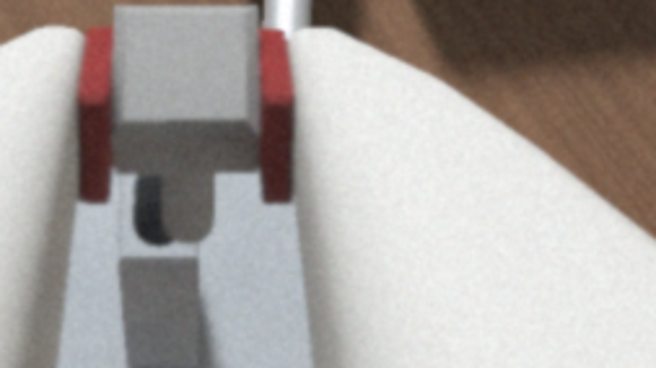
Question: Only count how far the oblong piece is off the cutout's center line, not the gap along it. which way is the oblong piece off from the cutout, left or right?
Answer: right

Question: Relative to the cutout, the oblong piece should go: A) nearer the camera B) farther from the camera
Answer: B
